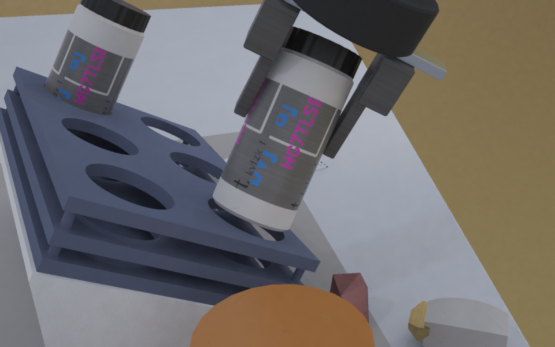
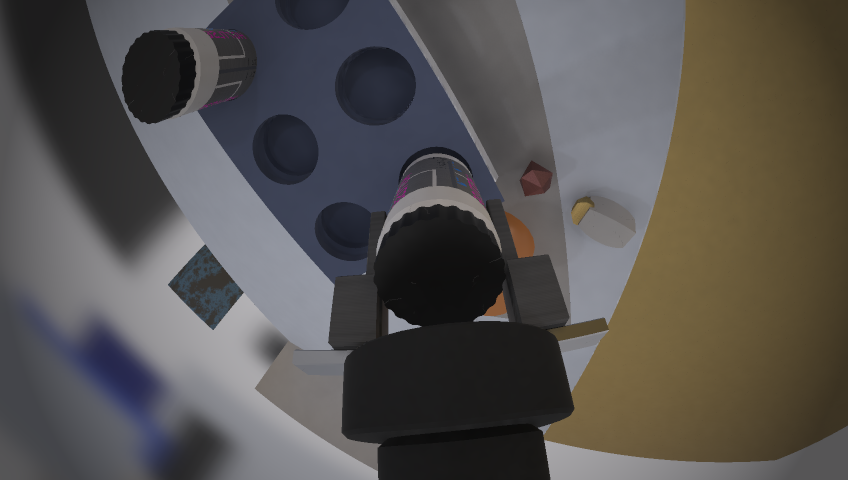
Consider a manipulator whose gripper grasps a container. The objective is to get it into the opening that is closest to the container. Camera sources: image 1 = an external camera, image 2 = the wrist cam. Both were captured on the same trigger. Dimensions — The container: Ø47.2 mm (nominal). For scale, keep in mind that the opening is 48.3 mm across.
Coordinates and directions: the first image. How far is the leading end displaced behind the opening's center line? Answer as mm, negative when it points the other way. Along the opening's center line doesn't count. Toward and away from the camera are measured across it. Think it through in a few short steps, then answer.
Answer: The first image: leading end at (249, 214), opening at (246, 218)
The second image: leading end at (437, 189), opening at (436, 182)
Let g be the gap along the axis, d the offset away from the first image's camera, and s the offset to the right in the first image
s ≈ 0.6 mm
In the first image it looks 2.9 mm out along the axis: 0.96 g + 0.28 d = 2.9
In the second image it looks 4.1 mm out along the axis: 0.37 g - 0.91 d + 0.17 s = 4.1
Solving: g = 3.8 mm, d = -2.8 mm
=> -2.8
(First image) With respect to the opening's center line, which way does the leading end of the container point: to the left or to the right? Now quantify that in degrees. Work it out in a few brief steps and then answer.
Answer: Leading end at (249, 214)
50 mm back along its center line: (285, 133)
If it were straight, that would be at (288, 136)
The difference has a component of 4.3 px to the left
At about 1.81 px/mm, that's 4.3 / 1.81 = 2.4 mm
Its back end leans asin(2.4 / 50) = 3° that way, so its leading end points to the right
=> right, 3 degrees
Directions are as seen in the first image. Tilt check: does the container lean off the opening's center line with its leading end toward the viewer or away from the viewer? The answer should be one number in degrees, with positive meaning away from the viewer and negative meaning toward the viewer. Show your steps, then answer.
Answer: If it were straight, the container would be seen about 74° from end-on
It's seen about 80° from end-on
Its back end leans 80 - 74 = 6° away from the viewer, so its leading end points toward the viewer
=> -6
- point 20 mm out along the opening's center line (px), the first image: (261, 188)
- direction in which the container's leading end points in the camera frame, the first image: [-0.40, 0.91, 0.10]
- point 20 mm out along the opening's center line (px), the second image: (437, 195)
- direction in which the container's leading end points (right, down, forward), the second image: [0.00, -0.40, 0.92]
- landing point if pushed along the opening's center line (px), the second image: (436, 187)
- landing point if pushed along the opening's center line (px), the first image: (246, 220)
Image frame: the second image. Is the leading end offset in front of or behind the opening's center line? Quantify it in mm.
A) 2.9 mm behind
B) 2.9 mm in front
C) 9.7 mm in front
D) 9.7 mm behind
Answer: A
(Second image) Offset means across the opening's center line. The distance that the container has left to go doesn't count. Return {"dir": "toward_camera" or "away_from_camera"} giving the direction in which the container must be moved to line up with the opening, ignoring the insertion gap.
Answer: {"dir": "toward_camera"}
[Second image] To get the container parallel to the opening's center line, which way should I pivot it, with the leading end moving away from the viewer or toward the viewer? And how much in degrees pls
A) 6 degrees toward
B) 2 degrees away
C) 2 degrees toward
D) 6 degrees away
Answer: A
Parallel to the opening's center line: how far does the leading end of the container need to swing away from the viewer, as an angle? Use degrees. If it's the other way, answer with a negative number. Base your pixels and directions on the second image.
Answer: -6
